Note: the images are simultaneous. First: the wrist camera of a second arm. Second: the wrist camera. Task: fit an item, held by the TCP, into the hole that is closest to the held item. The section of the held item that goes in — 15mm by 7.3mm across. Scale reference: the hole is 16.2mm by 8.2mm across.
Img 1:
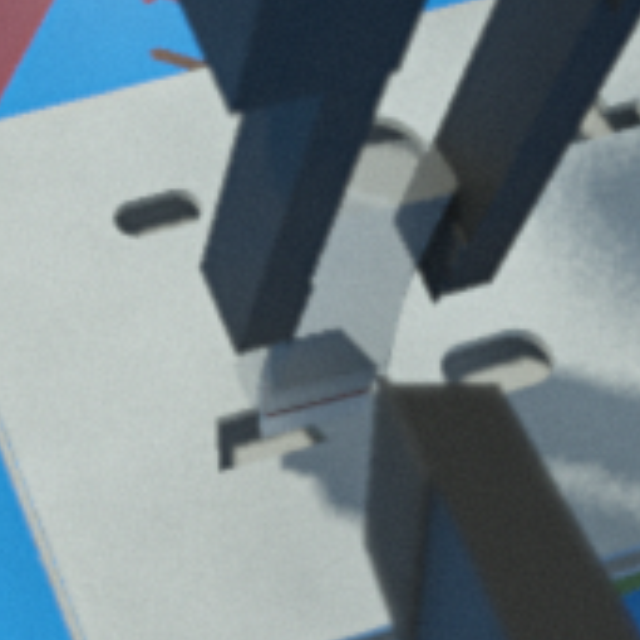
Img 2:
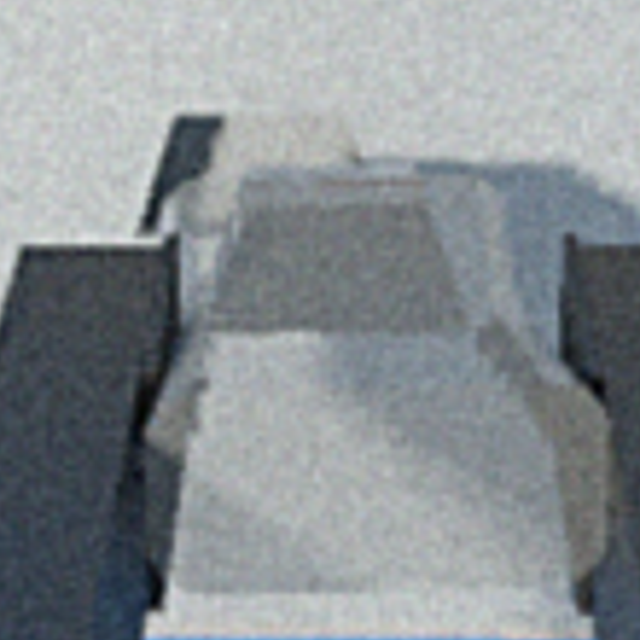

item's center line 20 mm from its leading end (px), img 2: [347, 319]
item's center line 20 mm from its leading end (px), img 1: [329, 312]
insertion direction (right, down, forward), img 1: [0.00, 0.57, 0.82]
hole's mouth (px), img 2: [260, 176]
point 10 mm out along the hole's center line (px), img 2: [253, 222]
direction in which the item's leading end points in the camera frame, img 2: [-0.06, -0.24, 0.97]
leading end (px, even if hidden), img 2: [329, 221]

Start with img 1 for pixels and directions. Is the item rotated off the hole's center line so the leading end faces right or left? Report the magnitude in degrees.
2° left

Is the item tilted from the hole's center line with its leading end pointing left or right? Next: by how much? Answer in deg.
2° left
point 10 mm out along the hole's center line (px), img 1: [271, 392]
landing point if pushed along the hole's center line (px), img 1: [295, 429]

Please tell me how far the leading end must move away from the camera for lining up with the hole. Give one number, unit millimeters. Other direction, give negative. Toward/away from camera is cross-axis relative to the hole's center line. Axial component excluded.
-1.6
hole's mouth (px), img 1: [262, 431]

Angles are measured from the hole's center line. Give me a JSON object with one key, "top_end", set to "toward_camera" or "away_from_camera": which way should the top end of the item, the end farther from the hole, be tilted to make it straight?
{"top_end": "toward_camera"}

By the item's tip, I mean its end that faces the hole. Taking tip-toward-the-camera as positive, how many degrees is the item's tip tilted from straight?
4 degrees
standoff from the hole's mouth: 6.4 mm
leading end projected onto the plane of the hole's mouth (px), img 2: [331, 192]
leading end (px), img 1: [301, 404]

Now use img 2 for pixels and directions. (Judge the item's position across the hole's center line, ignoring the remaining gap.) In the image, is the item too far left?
No

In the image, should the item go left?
Yes
